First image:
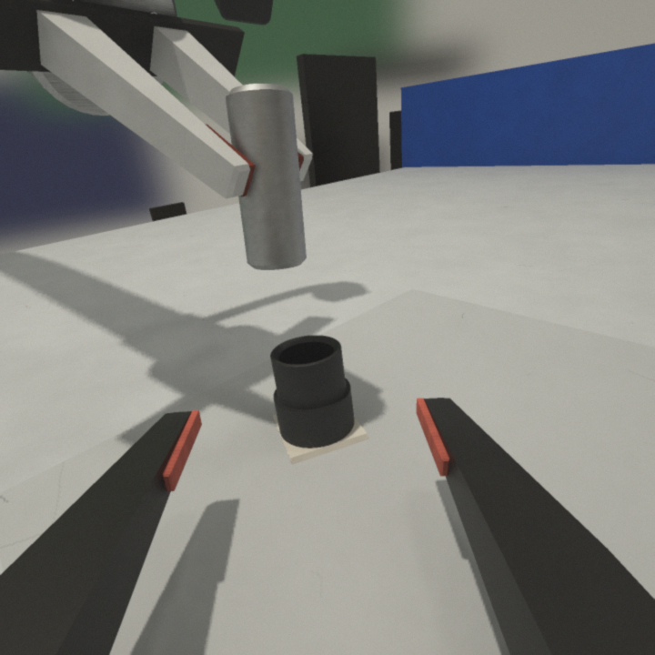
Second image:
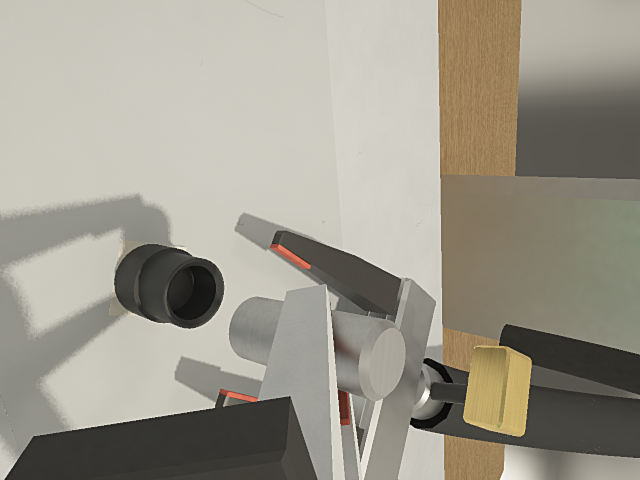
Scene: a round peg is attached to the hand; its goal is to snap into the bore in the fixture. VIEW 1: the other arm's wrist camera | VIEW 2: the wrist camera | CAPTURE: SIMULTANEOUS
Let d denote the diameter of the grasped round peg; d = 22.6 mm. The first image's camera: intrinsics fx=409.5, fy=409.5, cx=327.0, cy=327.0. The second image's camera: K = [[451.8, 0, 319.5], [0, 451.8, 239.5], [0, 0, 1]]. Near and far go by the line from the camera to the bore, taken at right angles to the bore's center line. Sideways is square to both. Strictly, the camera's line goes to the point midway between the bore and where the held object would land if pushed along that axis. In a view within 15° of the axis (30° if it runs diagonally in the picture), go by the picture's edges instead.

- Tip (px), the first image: (277, 265)
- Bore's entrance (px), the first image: (305, 349)
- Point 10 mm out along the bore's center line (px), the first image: (302, 327)
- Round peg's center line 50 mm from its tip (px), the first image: (262, 120)
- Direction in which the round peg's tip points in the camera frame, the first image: [0.07, 0.94, 0.33]
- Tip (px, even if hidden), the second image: (250, 326)
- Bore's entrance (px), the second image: (196, 293)
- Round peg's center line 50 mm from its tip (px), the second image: (361, 354)
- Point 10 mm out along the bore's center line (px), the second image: (210, 297)
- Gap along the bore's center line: 36.8 mm
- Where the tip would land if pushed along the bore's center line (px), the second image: (192, 306)
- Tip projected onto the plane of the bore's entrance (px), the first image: (292, 351)
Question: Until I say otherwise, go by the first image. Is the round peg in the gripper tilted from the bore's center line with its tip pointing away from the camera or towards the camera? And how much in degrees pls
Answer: Towards, 2 deg
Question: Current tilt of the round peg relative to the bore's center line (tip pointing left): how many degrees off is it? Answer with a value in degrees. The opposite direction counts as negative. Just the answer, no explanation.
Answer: 3
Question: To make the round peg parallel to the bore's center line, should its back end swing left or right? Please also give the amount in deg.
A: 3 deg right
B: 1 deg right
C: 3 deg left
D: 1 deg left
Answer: C
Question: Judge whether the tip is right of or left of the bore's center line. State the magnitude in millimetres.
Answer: Left, 5.7 mm
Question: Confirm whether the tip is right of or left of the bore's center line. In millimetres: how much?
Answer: Left, 5.7 mm
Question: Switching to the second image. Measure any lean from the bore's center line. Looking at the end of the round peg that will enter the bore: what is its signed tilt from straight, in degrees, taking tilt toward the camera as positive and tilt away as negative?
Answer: -2°
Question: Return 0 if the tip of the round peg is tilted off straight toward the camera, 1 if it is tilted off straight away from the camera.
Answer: 1
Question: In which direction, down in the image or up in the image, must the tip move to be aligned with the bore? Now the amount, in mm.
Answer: Up, 5.7 mm
